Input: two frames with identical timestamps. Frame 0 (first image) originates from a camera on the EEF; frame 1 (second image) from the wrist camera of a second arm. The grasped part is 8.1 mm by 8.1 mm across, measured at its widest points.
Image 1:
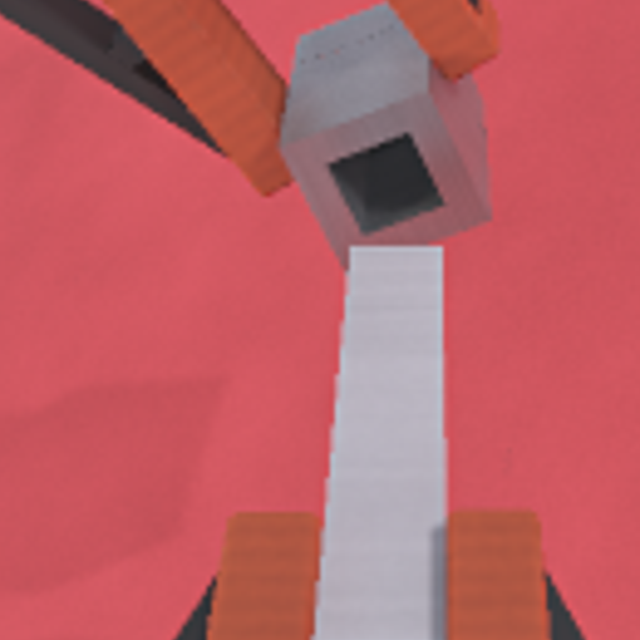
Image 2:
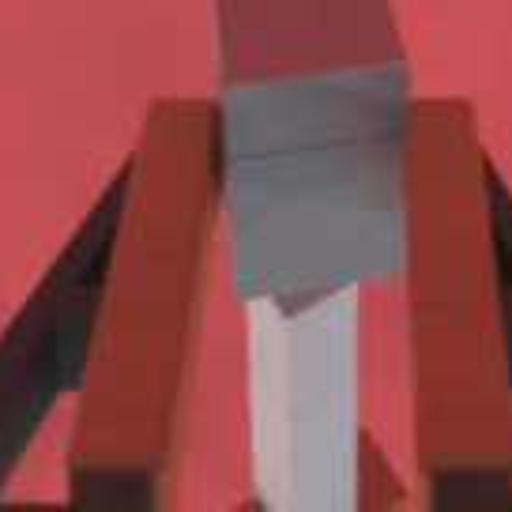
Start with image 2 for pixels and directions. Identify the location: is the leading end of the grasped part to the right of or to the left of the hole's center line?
left
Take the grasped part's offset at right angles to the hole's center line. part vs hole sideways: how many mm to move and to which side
1 mm, right
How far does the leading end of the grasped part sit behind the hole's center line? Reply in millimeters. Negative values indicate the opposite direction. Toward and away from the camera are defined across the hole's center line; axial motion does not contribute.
+4
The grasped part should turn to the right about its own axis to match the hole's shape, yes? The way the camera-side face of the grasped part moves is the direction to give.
no
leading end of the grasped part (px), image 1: [397, 285]
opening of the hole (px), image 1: [386, 184]
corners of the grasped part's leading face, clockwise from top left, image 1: [350, 246], [443, 245], [444, 323], [353, 324]
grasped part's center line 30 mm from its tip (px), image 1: [387, 528]
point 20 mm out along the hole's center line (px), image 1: [379, 312]
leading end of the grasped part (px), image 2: [300, 270]
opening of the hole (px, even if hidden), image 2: [307, 218]
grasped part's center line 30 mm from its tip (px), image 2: [304, 471]
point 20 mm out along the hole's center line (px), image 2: [309, 365]
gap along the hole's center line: 11 mm
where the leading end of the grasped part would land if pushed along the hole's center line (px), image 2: [299, 187]
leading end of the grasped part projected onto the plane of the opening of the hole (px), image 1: [400, 216]
